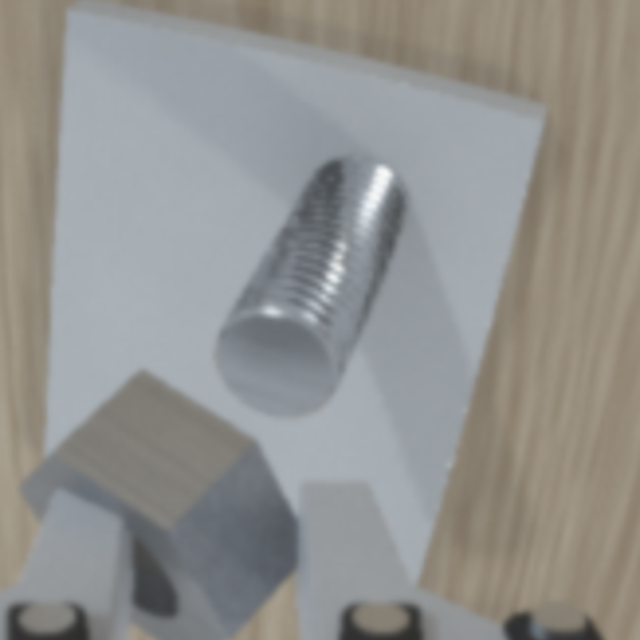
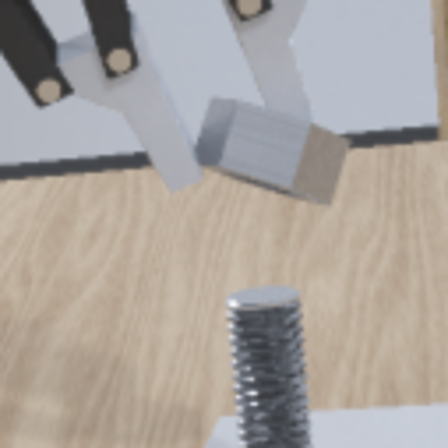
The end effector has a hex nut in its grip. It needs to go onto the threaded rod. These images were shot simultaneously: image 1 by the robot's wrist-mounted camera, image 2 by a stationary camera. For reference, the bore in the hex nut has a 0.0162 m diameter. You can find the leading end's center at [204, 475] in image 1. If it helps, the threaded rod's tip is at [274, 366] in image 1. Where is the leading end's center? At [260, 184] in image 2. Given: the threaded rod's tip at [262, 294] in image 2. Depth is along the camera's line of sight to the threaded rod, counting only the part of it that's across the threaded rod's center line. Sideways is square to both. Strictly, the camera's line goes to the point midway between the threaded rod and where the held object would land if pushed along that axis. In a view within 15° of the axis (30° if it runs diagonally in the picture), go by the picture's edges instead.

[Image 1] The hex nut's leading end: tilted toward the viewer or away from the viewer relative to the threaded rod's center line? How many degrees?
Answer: Toward, 22.2°

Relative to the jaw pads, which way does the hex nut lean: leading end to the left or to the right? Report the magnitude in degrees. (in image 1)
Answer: Right, 39.6°

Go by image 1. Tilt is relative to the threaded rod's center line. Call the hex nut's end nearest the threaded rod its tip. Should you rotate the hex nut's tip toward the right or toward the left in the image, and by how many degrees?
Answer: Toward the left, 15.9°

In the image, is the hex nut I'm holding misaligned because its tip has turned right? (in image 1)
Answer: Yes
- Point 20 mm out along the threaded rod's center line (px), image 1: [225, 465]
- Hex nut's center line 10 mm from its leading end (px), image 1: [142, 537]
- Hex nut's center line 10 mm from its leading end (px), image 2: [275, 136]
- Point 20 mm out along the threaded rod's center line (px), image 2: [253, 197]
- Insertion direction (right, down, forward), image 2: [0.10, 0.93, 0.35]
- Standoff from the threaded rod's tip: 22.5 mm
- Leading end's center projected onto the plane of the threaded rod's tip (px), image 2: [269, 294]
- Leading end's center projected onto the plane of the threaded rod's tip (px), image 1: [262, 364]
